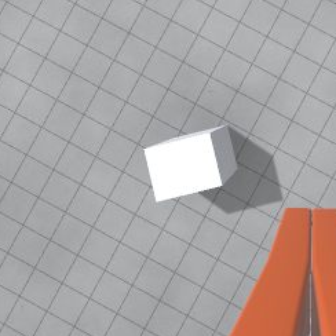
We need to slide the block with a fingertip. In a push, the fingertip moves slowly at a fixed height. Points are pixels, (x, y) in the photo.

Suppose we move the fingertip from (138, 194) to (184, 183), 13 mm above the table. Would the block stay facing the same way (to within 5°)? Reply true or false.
false
